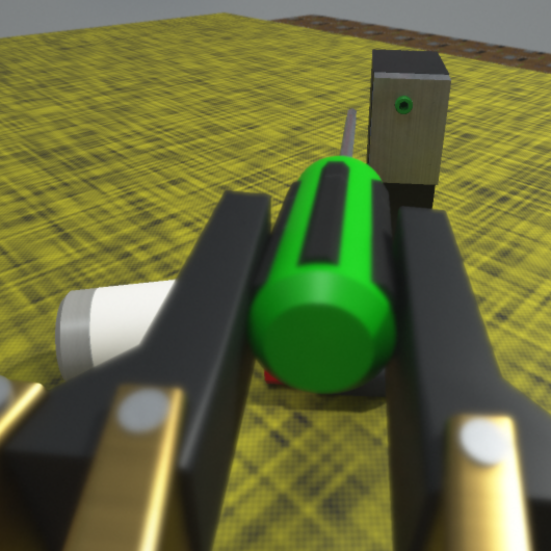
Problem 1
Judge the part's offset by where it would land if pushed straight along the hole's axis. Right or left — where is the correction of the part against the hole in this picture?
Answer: Right
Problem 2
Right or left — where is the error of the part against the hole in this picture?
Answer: Left
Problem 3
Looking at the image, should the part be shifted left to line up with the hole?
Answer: No
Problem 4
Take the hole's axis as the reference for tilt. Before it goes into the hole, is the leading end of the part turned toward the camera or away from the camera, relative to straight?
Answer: away
